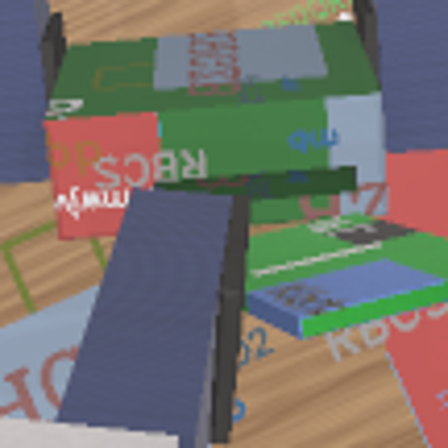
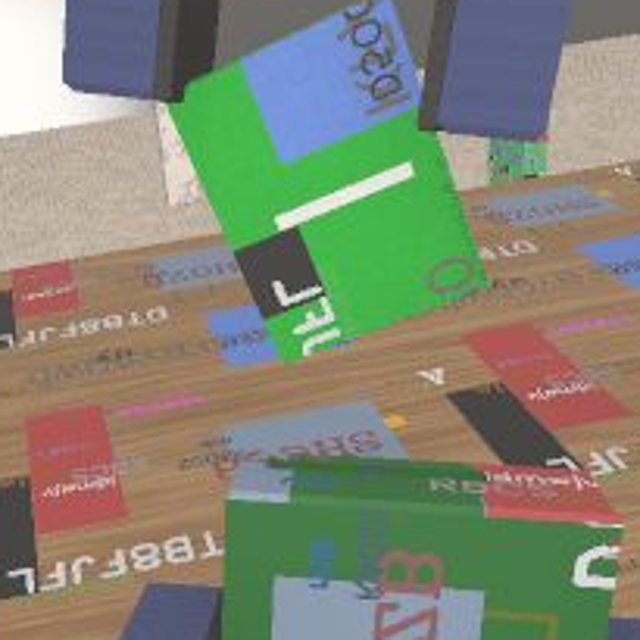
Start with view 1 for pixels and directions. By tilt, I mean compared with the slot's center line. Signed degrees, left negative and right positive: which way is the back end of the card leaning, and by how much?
+24°
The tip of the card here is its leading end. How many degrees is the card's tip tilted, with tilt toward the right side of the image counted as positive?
-24°
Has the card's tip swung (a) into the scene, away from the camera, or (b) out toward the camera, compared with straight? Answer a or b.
a
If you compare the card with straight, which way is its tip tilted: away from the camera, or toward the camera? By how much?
Away from the camera, 12 degrees
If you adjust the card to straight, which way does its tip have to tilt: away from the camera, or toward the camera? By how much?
Toward the camera, 12 degrees
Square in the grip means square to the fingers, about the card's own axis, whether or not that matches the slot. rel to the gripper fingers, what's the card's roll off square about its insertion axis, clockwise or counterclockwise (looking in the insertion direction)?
counterclockwise
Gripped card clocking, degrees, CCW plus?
+13°
